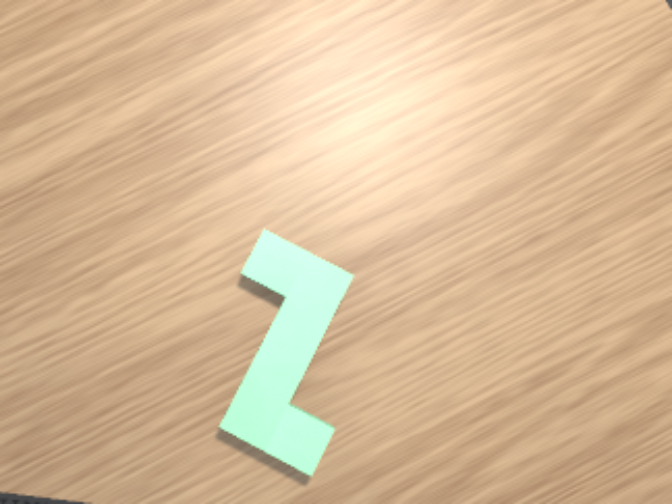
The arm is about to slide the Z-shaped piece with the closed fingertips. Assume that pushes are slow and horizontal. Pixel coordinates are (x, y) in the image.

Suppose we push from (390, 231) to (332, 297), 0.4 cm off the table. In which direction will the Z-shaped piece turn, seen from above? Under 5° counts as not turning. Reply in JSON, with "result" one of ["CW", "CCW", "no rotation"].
{"result": "no rotation"}
